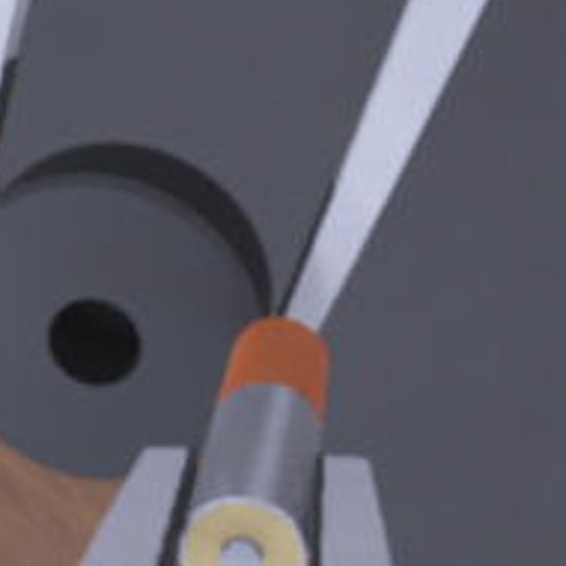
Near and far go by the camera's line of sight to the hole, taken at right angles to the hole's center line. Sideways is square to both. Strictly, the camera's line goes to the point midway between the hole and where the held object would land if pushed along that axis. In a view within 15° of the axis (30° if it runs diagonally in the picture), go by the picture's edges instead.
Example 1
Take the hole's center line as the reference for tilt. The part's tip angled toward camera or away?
toward
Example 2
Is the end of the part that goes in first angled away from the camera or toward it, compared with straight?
toward
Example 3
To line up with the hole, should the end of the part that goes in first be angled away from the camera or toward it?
away
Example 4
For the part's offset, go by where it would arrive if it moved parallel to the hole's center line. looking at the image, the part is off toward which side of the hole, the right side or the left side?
the right side
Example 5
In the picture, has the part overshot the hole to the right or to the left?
It has overshot to the right.
